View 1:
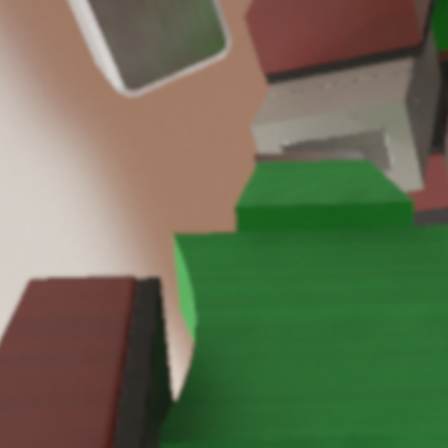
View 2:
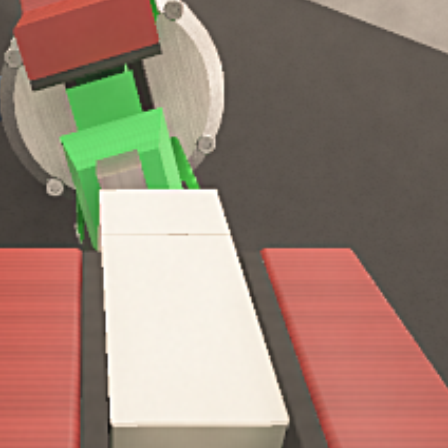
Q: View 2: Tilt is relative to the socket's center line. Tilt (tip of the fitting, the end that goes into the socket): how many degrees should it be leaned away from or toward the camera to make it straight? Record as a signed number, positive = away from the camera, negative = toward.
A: 16°

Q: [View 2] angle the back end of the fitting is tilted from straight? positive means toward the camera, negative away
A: -16°

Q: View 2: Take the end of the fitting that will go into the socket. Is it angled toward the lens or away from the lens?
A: Toward the lens

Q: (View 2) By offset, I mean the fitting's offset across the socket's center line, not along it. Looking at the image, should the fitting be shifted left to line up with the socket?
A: No

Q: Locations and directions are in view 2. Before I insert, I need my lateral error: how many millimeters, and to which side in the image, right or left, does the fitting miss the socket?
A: 2 mm, left

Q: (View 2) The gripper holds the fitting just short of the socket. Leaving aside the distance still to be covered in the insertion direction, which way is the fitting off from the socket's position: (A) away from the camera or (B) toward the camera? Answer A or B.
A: B

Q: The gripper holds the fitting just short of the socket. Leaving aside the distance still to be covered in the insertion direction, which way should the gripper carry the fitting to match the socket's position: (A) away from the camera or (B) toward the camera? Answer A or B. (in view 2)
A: A
